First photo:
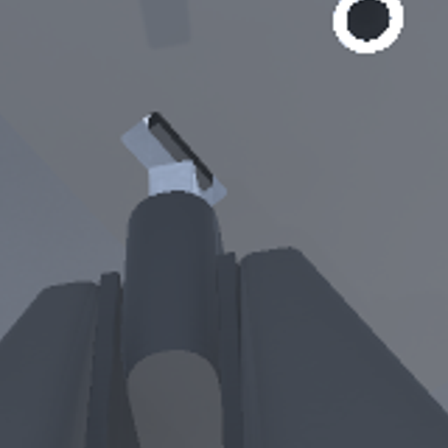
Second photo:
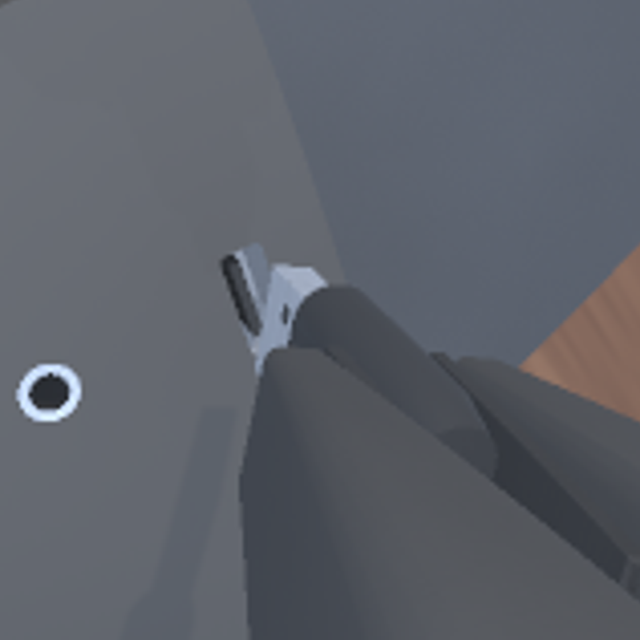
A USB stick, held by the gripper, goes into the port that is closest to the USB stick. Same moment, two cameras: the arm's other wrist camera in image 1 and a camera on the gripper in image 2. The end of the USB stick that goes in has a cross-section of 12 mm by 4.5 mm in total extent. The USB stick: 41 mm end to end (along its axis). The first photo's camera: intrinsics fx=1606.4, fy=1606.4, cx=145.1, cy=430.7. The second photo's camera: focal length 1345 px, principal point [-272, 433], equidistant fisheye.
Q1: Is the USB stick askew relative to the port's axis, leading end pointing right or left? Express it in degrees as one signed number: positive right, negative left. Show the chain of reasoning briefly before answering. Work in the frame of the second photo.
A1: Leading end at [282, 319]
10 mm back along its center line: [315, 357]
If it were straight, that would be at [315, 357]
The difference has a component of 0.0 px left
At about 9.01 px/mm, that's 0.0 / 9.01 = 0.0 mm
Its back end leans asin(0.0 / 10) = 0° that way
Final answer: 0
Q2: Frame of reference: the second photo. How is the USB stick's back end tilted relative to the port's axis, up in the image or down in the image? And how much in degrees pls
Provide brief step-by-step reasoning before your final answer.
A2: Leading end at [282, 319]
10 mm back along its center line: [315, 357]
If it were straight, that would be at [315, 357]
The difference has a component of 0.0 px up in the image
At about 9.43 px/mm, that's 0.0 / 9.43 = 0.0 mm
Its back end leans asin(0.0 / 10) = 0° that way
Final answer: 0°
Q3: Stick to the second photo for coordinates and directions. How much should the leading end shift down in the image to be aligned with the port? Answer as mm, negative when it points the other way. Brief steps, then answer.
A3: Leading end at [282, 319], port at [256, 299]
Gap along the axis ≈ 9.5 mm
Pushed straight in, it lands at [254, 287]
Its miss has a component of 12.0 px up in the image
Scale that way ≈ 8.44 px/mm
Offset = 12.0 / 8.44 = 1.4 mm
Final answer: +1.4
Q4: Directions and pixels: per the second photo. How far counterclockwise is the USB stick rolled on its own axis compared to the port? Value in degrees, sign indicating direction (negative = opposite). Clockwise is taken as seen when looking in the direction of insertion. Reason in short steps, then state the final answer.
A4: Across its leading end, its midline runs from [272, 371] to [292, 265]
Matched to the port, that would run from [298, 365] to [265, 270]
So it's rolled about 29° clockwise
Final answer: -29
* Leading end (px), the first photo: [181, 214]
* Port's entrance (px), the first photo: [174, 165]
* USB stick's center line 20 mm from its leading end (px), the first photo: [181, 306]
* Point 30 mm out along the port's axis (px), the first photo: [173, 297]
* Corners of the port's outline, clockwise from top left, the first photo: [119, 138], [156, 109], [229, 193], [192, 220]
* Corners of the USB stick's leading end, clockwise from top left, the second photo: [272, 264], [311, 267], [291, 372], [253, 370]
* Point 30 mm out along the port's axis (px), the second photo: [356, 416]
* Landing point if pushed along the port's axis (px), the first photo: [181, 176]
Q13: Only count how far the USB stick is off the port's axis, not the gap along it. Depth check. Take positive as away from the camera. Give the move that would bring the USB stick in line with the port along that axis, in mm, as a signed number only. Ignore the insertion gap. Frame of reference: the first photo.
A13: -1.3
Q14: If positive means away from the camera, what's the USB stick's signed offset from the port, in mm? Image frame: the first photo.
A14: +1.3 mm
